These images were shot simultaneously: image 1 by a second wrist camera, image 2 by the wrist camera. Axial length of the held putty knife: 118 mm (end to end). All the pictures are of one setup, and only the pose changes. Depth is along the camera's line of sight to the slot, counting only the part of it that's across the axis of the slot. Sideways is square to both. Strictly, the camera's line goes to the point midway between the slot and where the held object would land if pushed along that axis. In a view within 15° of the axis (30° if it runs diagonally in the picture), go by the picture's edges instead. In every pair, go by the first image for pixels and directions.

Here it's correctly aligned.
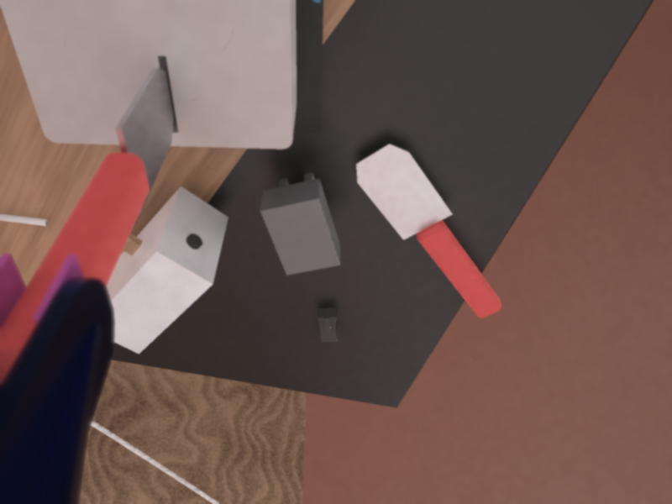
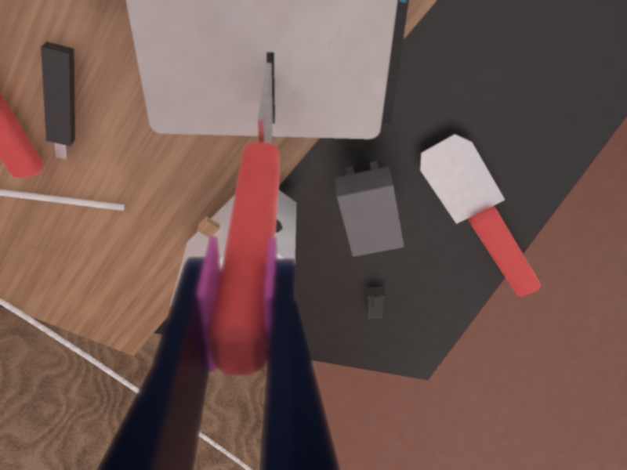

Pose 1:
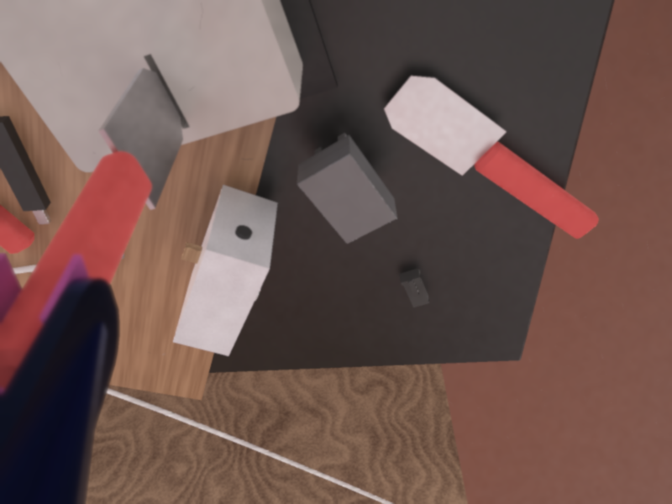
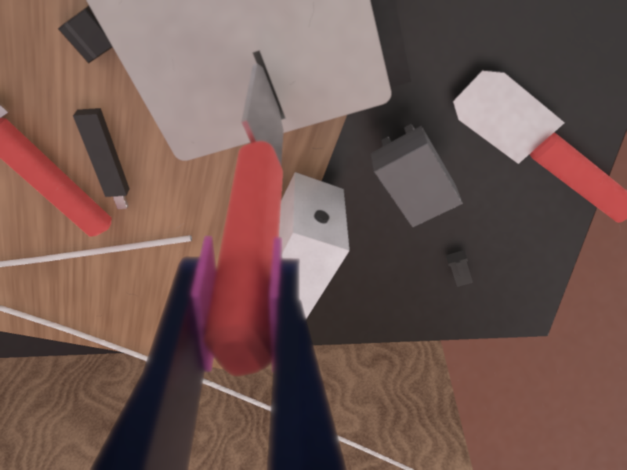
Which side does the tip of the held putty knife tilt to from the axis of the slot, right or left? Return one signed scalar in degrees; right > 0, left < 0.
0

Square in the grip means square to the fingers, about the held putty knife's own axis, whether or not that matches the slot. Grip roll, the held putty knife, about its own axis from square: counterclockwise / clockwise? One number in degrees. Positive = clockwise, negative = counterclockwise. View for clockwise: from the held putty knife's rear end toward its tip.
-19

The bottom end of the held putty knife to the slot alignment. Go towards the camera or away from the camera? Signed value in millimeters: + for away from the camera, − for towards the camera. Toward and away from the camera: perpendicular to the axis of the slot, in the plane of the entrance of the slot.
-0.2
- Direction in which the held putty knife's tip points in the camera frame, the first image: [-0.01, -0.65, 0.76]

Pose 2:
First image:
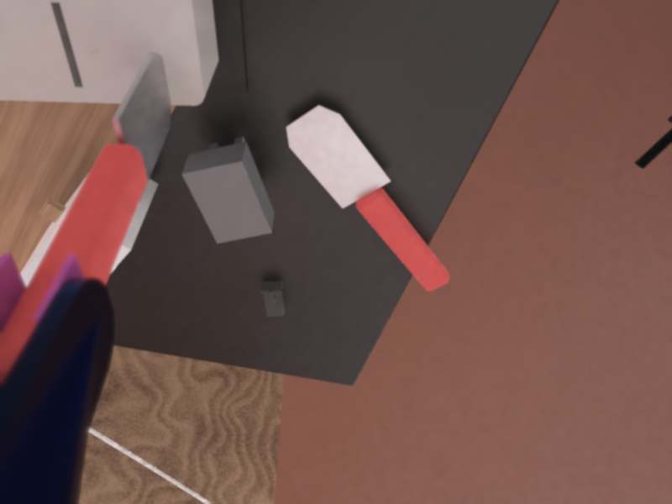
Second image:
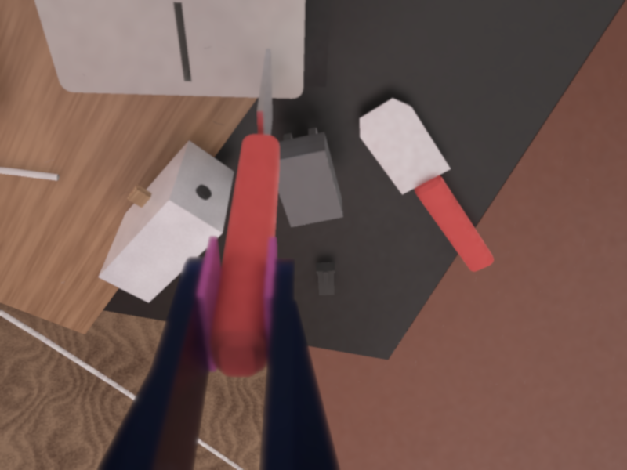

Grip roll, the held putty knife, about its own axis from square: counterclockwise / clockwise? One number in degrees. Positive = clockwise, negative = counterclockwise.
0

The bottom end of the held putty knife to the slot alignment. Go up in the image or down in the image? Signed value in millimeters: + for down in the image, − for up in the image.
-10.6
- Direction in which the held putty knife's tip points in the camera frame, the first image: [-0.01, -0.69, 0.73]

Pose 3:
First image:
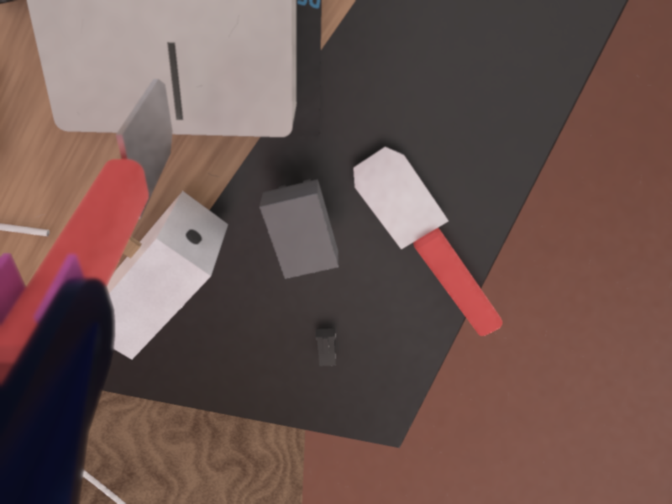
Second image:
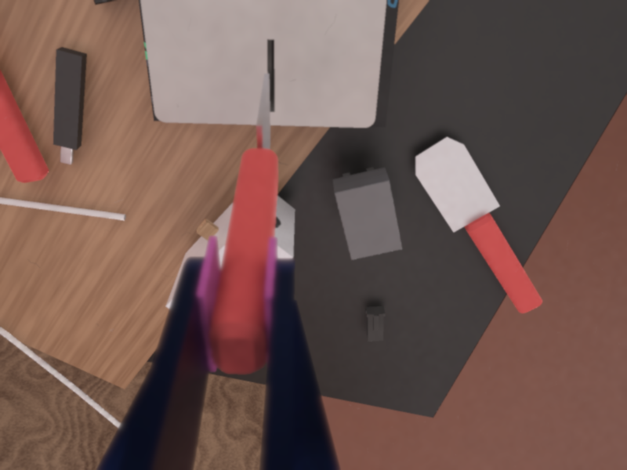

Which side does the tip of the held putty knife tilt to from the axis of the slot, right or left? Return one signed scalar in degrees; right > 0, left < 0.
0

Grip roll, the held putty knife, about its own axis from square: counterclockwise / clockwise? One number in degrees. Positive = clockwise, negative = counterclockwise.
0

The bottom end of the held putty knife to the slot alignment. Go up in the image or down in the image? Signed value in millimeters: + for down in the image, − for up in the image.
-5.5
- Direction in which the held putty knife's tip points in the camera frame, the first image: [-0.02, -0.61, 0.79]

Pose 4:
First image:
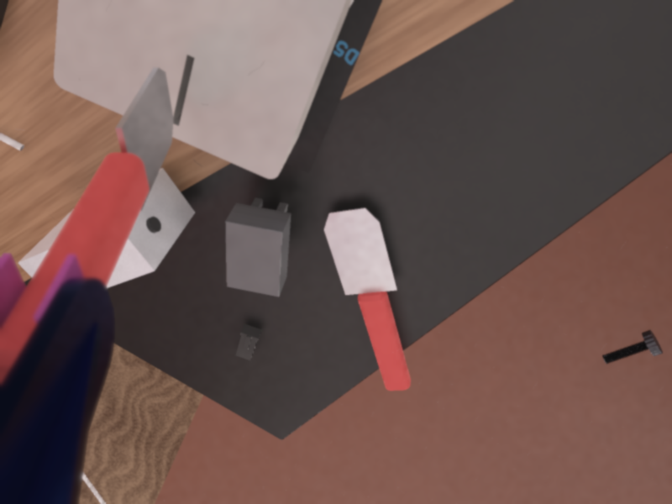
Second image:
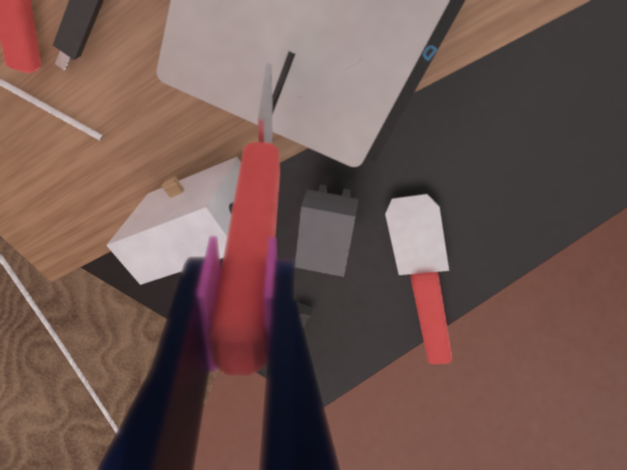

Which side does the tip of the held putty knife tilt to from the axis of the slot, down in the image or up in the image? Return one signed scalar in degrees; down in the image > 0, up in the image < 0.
-9

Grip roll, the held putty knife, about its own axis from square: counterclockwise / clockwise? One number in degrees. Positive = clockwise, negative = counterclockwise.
0
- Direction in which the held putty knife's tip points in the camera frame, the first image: [-0.01, -0.64, 0.77]
